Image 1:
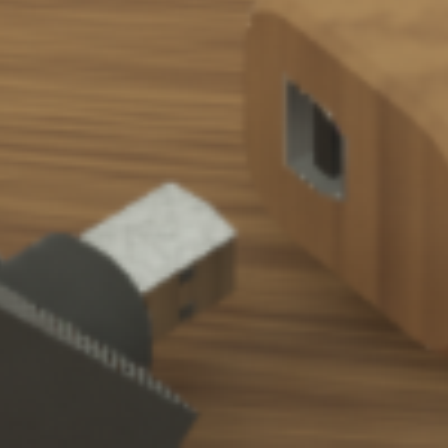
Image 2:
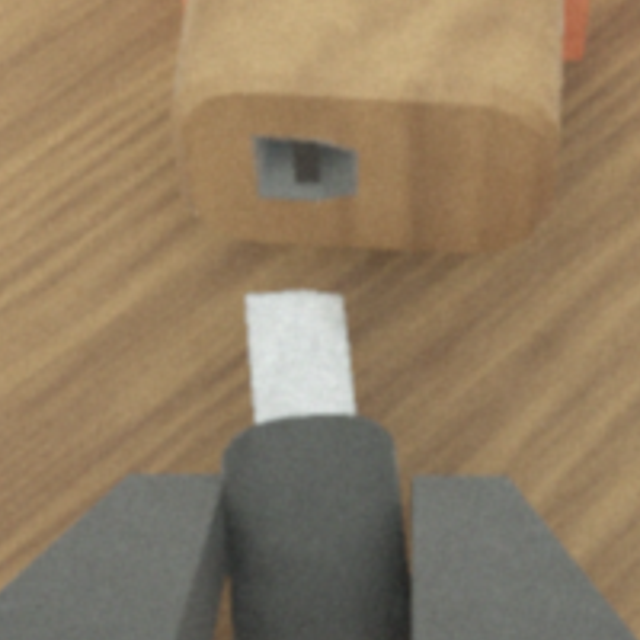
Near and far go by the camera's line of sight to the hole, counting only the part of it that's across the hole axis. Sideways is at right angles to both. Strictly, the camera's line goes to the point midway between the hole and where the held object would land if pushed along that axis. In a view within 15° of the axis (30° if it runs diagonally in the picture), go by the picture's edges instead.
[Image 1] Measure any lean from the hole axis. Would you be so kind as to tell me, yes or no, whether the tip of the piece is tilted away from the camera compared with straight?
Yes

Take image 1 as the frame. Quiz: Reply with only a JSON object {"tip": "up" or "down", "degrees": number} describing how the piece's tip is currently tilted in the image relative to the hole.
{"tip": "up", "degrees": 6}

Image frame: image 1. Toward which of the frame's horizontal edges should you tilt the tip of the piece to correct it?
Toward the bottom edge

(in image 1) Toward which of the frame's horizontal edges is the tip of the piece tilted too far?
Toward the top edge

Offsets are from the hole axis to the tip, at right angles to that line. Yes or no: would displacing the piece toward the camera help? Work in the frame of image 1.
Yes

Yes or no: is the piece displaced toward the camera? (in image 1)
No

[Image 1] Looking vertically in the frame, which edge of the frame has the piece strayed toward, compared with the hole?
The bottom edge

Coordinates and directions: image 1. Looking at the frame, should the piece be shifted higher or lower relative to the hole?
Higher

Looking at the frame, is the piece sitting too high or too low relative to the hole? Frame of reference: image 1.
Too low
